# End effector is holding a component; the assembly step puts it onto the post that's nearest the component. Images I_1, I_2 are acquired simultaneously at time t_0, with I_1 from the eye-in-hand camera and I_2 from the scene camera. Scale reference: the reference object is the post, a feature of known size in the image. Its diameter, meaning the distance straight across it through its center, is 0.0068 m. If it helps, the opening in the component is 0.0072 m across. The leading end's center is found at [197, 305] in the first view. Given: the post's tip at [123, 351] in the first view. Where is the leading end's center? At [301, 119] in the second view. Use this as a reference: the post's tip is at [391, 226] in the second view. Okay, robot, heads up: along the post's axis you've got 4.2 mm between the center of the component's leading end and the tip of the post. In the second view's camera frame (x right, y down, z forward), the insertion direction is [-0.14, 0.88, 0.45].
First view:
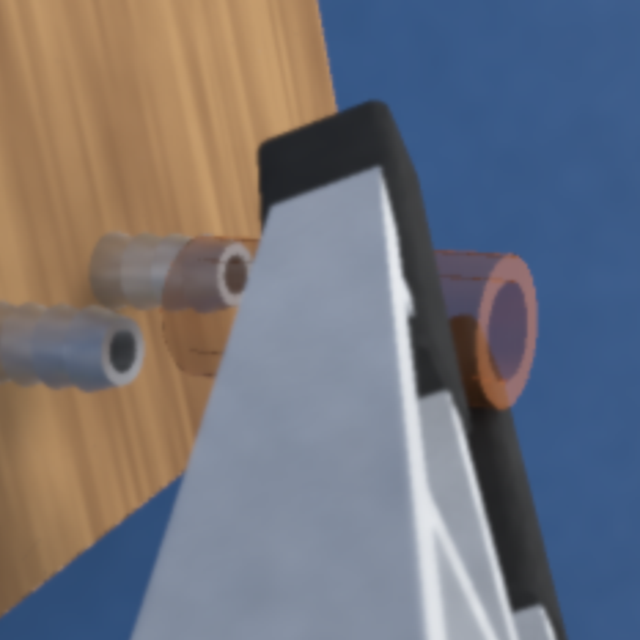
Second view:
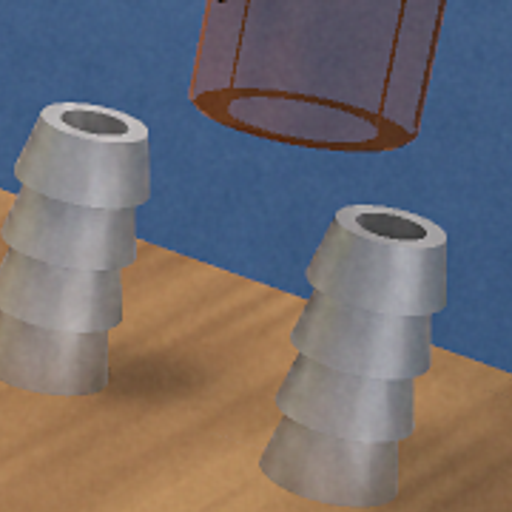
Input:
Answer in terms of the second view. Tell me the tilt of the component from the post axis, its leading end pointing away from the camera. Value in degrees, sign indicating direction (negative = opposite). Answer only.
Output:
-4
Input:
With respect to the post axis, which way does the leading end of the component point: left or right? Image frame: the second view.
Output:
Right
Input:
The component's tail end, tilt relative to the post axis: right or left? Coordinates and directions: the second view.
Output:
Left
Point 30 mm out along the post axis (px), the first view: [474, 375]
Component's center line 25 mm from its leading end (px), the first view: [501, 330]
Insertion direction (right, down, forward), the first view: [-0.81, -0.02, 0.59]
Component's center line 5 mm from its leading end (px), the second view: [323, 15]
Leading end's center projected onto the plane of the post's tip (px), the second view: [281, 203]
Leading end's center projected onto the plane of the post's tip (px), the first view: [154, 303]
